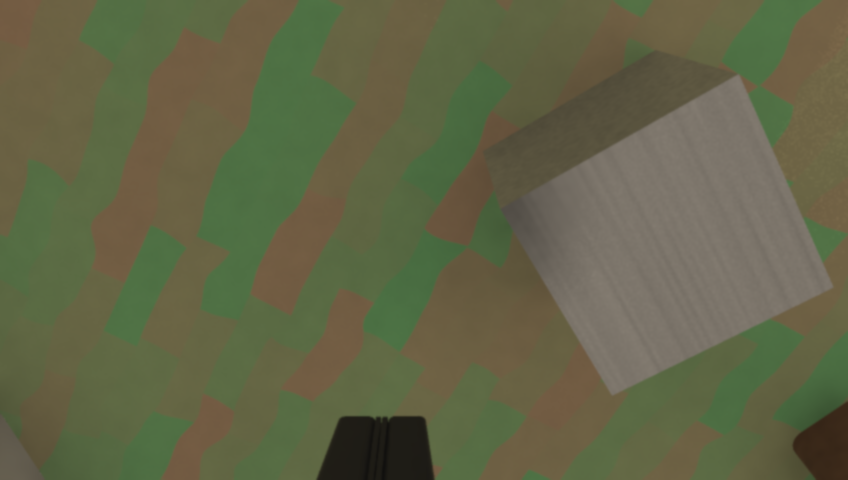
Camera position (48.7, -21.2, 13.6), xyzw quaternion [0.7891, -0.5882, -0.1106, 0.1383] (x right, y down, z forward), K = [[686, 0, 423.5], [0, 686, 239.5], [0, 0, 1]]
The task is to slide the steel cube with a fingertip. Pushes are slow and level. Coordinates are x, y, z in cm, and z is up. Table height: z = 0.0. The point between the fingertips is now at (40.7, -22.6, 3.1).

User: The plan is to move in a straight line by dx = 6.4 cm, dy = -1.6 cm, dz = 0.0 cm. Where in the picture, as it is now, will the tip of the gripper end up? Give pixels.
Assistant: (594, 146)

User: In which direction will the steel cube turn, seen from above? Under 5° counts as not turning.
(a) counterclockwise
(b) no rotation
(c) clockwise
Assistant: c
